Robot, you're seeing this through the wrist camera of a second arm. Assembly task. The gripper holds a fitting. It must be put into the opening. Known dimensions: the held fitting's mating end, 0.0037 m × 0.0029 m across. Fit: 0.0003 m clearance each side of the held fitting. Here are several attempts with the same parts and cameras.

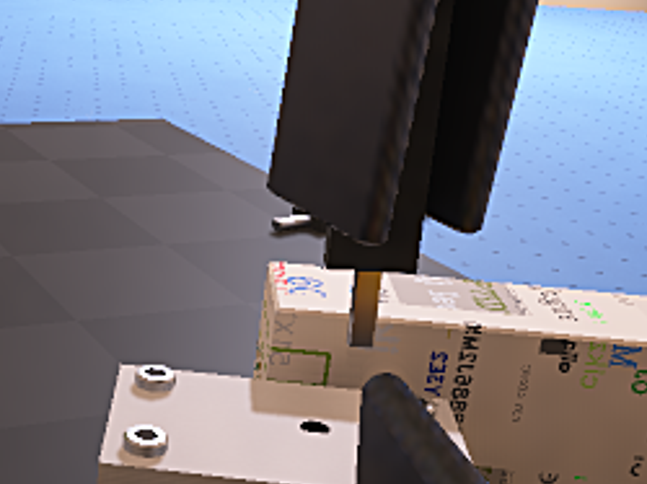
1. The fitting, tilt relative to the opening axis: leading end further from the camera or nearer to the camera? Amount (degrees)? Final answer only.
Nearer, 1°
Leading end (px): x=359, y=344
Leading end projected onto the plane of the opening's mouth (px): x=345, y=432

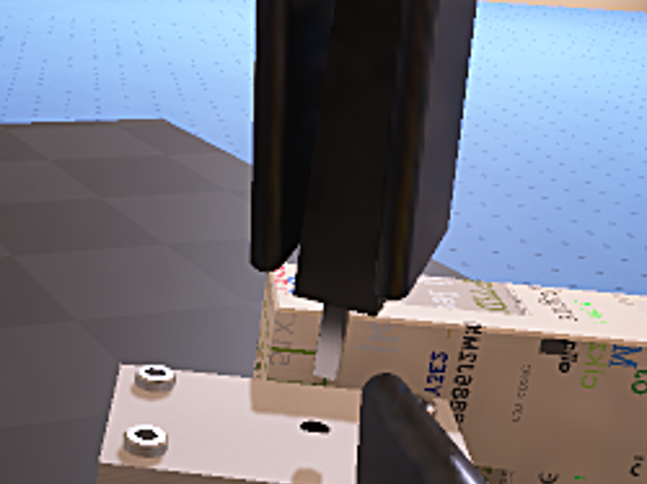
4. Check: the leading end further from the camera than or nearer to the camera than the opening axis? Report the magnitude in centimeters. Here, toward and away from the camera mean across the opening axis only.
Further, 0.1 cm
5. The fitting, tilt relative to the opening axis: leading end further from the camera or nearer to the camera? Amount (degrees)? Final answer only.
Further, 1°
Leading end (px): x=325, y=375
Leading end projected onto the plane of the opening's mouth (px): x=318, y=424

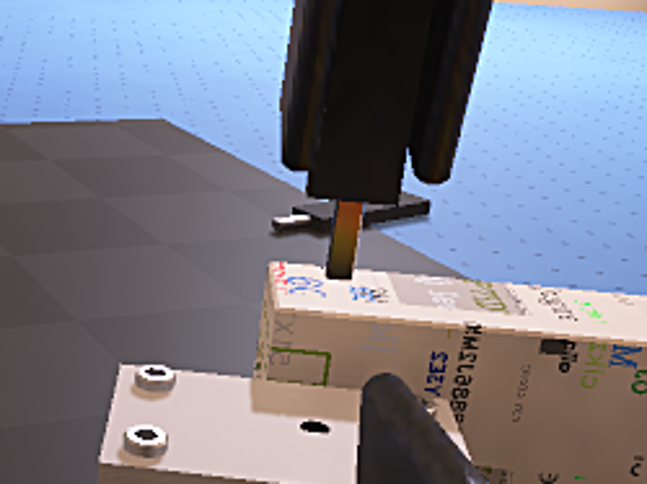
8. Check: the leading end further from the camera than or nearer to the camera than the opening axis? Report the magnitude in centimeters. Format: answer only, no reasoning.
0.0 cm
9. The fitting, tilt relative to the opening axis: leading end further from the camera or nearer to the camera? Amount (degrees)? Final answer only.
0°
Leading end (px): x=338, y=277
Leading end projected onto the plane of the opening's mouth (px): x=315, y=428
